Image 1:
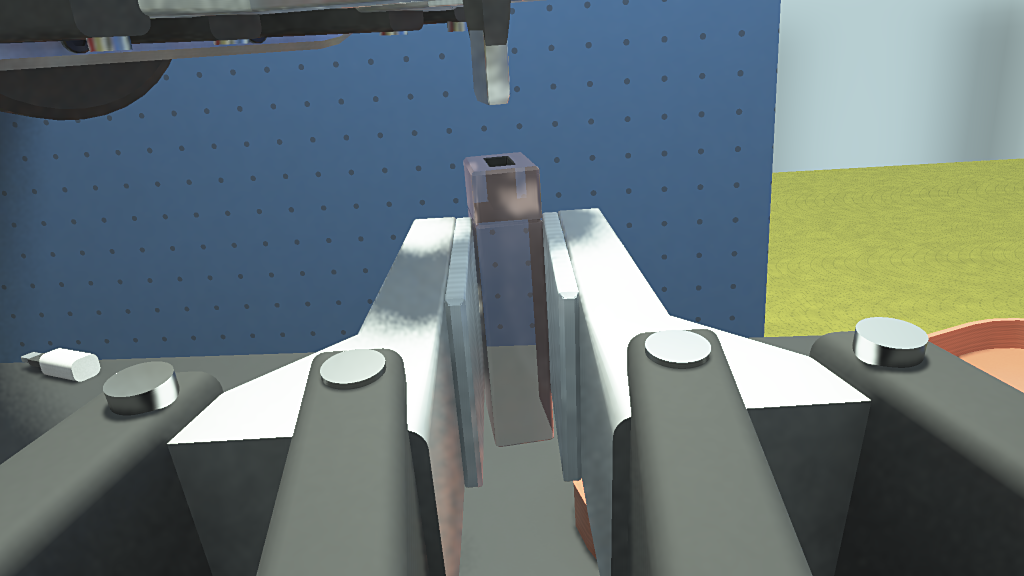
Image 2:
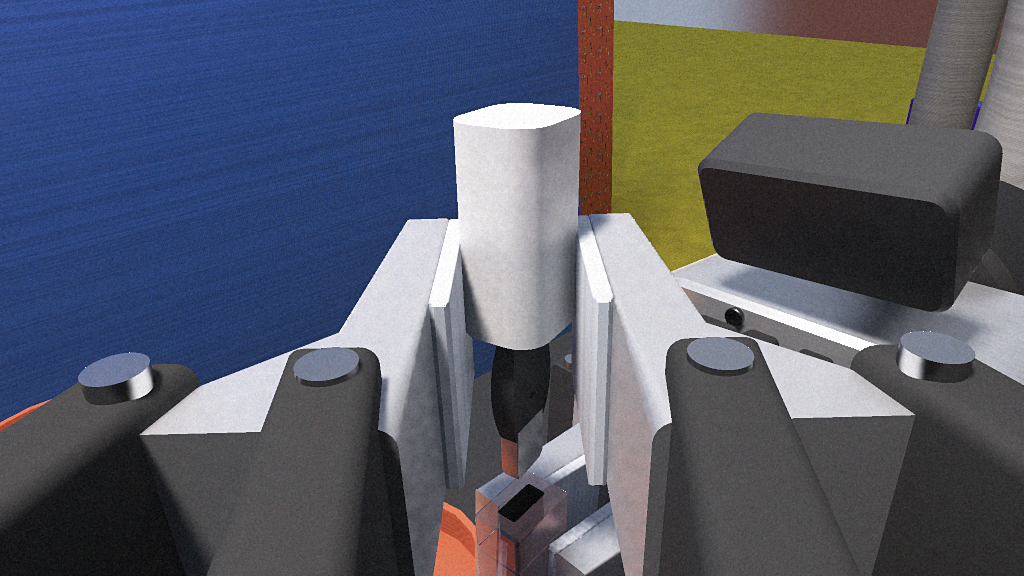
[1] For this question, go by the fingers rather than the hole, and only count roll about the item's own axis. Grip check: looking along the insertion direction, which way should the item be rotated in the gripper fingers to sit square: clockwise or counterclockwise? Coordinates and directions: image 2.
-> Counterclockwise
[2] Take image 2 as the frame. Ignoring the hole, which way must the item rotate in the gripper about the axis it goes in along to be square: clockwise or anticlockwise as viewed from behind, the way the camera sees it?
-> anticlockwise
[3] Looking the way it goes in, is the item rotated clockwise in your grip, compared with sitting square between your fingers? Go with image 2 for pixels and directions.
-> Yes
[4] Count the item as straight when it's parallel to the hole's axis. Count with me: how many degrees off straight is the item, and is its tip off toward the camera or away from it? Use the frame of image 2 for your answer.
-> 2 degrees, toward the camera.
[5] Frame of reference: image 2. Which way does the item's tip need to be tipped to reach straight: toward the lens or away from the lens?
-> Away from the lens, by 2°.
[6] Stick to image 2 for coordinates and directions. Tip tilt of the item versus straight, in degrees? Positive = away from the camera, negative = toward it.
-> -2°
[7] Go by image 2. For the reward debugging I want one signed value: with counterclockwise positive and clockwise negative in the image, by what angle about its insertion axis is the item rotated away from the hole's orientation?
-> 8°
